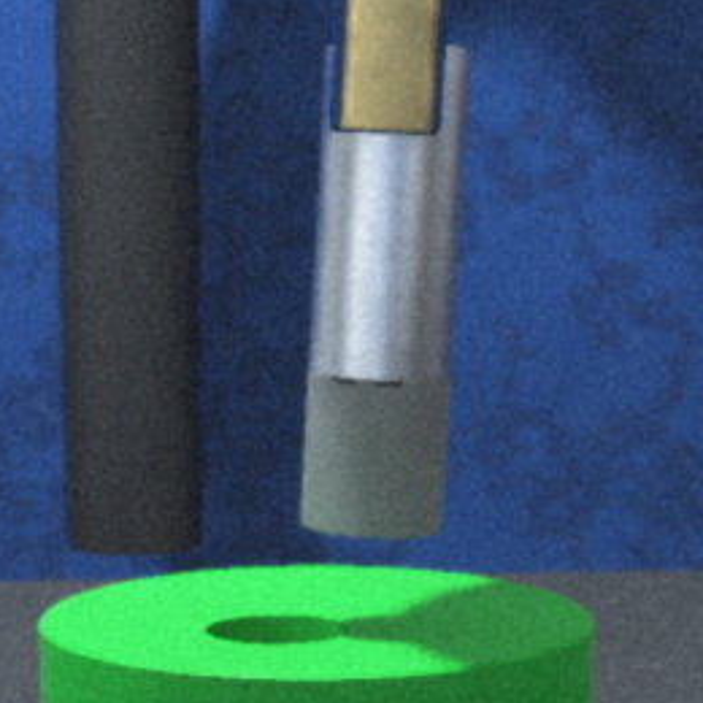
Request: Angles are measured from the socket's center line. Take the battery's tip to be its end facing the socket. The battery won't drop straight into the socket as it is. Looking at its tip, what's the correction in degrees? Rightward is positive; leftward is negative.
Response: +3°

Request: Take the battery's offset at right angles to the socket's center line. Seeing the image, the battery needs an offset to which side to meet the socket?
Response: The left

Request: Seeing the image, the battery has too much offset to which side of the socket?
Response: The right

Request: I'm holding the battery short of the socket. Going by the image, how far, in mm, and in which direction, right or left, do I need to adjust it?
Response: 14 mm, left
